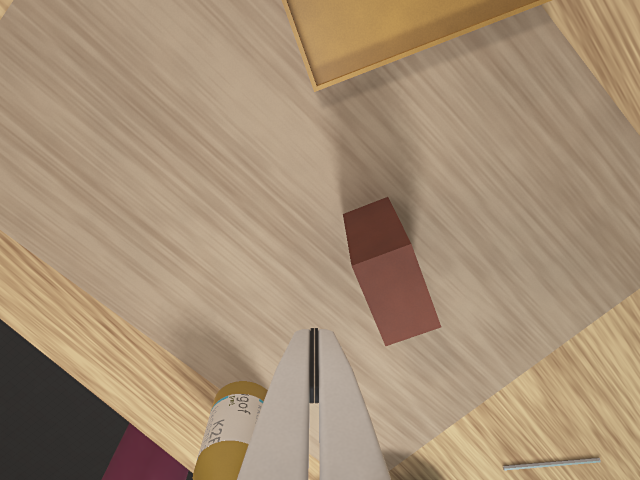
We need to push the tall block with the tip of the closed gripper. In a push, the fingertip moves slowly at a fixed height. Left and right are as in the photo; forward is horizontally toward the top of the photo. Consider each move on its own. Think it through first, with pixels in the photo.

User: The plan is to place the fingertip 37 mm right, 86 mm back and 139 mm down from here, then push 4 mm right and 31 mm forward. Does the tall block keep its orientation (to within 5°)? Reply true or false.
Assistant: Center of mass: (386, 264)
Path: (371, 327) to (380, 285)
The line of the push goes through the center of mass.
That leaves almost no lever to turn it.
Answer: true

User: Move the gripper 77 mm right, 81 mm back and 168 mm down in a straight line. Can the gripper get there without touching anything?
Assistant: Path of the gripper's tip: (314, 335) to (423, 298)
Height above the table: 177 mm to 9 mm
After 114 mm, a finger hits the tall block at (393, 312).
Answer: No.
